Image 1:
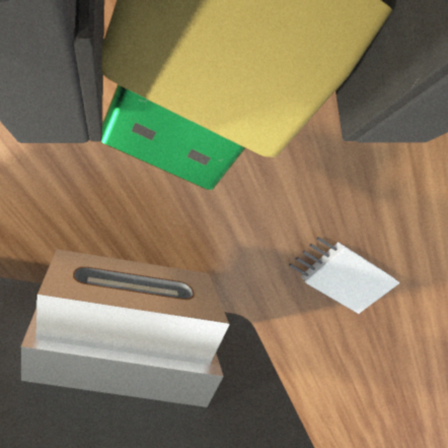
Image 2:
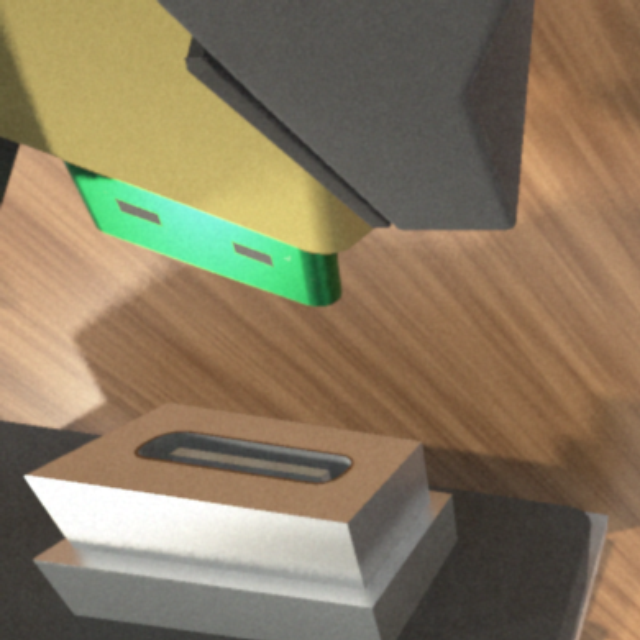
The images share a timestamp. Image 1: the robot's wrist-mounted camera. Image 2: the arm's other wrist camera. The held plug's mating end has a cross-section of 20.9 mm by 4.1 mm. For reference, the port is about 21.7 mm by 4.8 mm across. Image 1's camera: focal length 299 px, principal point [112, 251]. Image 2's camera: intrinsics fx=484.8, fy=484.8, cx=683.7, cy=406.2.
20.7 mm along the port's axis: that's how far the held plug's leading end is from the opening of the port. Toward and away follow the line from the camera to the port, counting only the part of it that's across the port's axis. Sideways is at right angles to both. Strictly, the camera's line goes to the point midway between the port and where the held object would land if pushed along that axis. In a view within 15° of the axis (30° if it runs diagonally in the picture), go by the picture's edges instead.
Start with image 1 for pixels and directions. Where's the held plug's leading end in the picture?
[157, 162]

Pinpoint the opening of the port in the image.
[133, 282]

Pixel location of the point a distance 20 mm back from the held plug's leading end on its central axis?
[240, 19]

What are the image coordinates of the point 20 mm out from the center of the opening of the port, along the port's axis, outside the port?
[159, 175]

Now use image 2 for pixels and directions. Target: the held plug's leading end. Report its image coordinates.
[227, 262]

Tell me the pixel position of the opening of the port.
[247, 456]

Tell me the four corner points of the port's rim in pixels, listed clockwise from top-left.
[127, 454], [170, 430], [358, 458], [330, 485]

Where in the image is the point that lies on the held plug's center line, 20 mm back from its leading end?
[155, 31]

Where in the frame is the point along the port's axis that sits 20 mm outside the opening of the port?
[182, 282]

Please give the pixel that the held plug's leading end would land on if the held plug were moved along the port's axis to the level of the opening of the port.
[281, 432]

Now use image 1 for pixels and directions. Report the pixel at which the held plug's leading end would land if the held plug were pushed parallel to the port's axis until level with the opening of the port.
[133, 267]

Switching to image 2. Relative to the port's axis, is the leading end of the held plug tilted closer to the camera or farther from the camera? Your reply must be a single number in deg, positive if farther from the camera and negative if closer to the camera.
21

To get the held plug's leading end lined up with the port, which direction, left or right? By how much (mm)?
Left, 3.6 mm

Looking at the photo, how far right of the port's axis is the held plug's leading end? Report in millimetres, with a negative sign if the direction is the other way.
3.6

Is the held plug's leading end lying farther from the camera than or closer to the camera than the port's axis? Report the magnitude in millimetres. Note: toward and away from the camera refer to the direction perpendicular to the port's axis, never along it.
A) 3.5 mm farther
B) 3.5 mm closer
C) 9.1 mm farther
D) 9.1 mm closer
A

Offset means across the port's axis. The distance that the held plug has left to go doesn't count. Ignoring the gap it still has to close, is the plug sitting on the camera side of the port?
No
